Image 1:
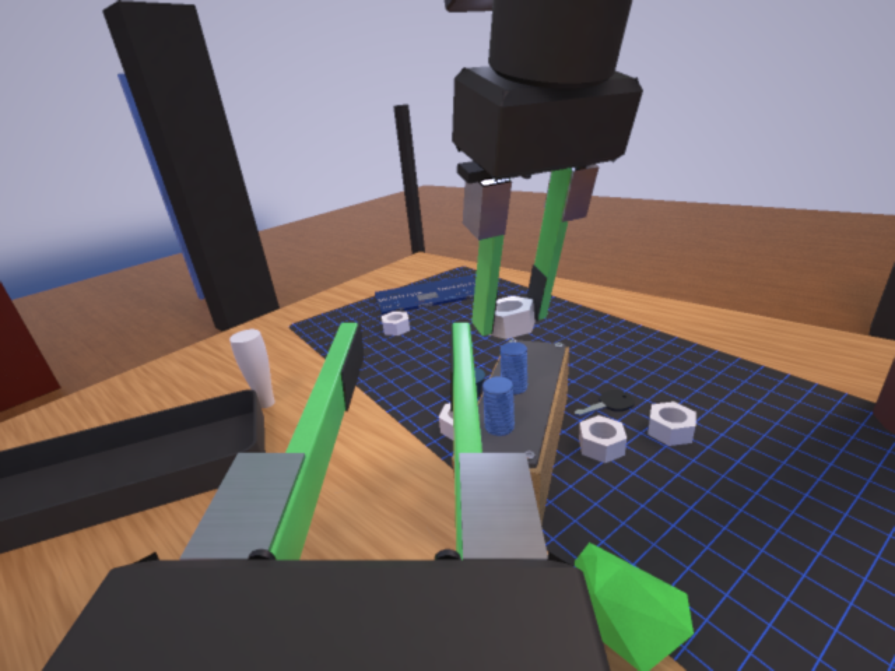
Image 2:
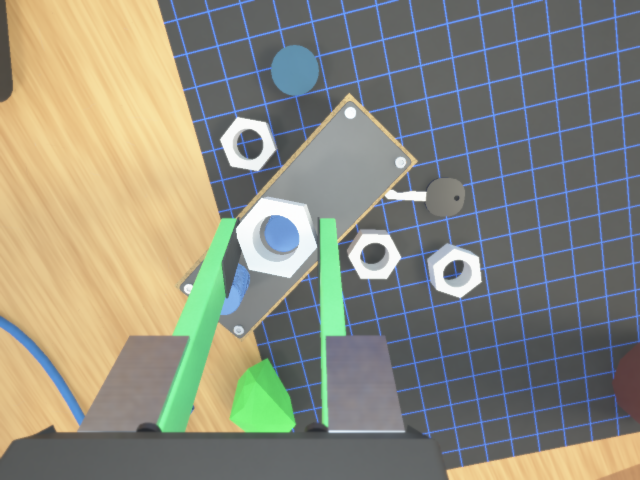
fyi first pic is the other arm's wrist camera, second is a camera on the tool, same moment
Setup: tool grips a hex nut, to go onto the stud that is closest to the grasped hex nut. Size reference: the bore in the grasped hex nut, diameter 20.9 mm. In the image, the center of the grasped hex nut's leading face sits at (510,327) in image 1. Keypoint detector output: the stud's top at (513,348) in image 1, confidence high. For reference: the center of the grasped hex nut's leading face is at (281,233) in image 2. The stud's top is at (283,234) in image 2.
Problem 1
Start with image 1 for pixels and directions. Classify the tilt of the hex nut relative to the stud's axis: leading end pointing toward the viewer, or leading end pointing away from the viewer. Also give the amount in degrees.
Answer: Toward, 2.5 degrees

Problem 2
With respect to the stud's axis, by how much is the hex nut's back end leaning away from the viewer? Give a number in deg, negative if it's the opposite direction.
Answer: 2.5

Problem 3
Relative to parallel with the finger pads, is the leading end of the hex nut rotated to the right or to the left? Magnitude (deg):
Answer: Right, 3.4 degrees

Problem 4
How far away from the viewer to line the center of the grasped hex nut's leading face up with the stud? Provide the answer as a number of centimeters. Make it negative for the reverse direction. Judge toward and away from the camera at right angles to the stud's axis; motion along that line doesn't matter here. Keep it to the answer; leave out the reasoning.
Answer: -0.33

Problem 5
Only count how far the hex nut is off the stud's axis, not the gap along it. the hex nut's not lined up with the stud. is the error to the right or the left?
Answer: to the left

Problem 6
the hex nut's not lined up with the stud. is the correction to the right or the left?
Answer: to the right

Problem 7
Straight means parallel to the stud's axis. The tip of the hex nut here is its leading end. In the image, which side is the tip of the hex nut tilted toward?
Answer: Right
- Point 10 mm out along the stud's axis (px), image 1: (513,335)
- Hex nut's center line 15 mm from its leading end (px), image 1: (508,308)
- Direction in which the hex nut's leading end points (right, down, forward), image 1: [0.18, 0.89, 0.41]
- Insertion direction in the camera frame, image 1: [0.09, 0.88, 0.47]
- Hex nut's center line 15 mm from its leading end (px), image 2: (276,237)
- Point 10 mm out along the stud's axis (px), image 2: (281,238)
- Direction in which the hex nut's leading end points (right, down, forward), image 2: [0.06, -0.14, 0.99]
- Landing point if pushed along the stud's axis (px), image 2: (283,227)
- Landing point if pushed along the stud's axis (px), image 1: (511,345)

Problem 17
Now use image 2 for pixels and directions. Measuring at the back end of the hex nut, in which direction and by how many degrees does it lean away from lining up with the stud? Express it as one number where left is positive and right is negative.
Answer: +3.4°
